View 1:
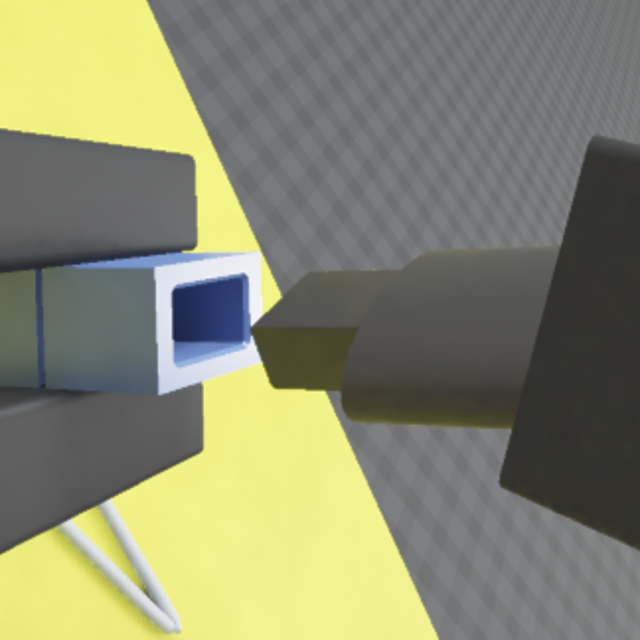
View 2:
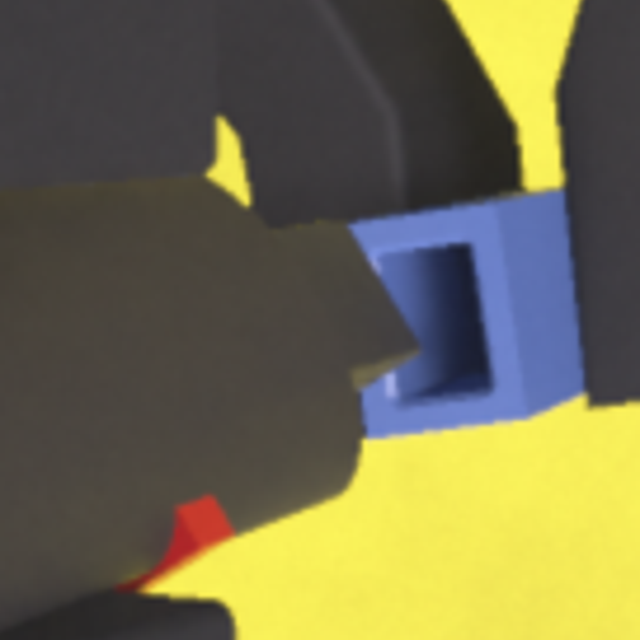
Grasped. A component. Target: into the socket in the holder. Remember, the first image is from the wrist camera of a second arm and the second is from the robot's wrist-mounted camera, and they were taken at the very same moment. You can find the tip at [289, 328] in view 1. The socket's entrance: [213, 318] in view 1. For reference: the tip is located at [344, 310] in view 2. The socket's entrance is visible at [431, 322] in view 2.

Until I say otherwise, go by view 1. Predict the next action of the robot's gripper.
Roll the component 23.8 deg clockwise, as seen from its back end. Shift the component 1 mm toward the top of the picture and 2 mm further from the camera. Then guide it straight in.

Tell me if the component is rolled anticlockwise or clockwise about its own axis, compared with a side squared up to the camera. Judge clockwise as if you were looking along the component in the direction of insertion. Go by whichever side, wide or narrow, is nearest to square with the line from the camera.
anticlockwise

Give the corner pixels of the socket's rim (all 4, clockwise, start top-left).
[174, 289], [246, 276], [248, 343], [176, 364]

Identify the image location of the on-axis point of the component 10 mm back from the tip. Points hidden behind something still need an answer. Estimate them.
[408, 329]

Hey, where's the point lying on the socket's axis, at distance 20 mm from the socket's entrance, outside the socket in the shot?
[442, 323]

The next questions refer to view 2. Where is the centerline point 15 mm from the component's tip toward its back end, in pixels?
[181, 346]

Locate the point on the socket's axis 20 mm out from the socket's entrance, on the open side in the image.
[229, 383]

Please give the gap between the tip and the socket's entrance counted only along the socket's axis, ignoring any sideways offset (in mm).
8 mm

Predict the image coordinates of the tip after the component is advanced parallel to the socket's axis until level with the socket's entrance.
[420, 290]

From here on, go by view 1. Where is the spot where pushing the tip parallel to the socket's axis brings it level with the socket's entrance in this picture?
[197, 325]
